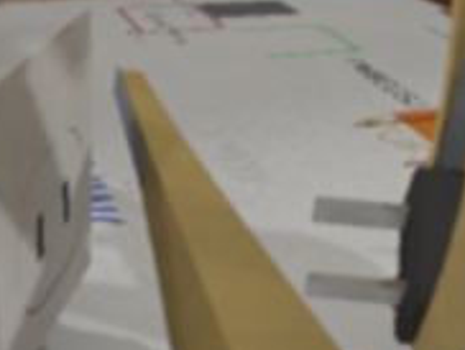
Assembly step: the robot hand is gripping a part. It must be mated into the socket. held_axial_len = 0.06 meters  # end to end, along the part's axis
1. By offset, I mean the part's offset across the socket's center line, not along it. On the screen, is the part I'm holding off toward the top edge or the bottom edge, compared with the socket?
top
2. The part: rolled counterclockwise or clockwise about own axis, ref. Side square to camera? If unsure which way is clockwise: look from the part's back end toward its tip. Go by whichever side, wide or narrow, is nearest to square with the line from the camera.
Clockwise
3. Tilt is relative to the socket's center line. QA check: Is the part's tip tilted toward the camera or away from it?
The tip is tilted 3° toward the camera.
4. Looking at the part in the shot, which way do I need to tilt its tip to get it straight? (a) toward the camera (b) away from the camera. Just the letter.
b
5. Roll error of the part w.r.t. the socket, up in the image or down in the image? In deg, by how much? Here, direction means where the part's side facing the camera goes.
Down, 36 degrees
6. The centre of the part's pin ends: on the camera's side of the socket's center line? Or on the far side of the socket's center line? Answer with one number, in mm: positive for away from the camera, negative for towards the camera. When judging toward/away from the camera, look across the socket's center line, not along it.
0.8
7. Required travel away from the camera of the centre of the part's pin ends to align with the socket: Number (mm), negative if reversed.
-0.8
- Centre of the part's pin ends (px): (309, 245)
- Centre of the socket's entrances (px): (53, 219)
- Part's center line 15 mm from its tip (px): (403, 254)
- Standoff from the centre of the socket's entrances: 41.3 mm
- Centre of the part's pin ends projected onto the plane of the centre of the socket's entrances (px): (56, 211)
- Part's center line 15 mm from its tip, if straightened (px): (404, 257)
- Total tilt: 3 degrees
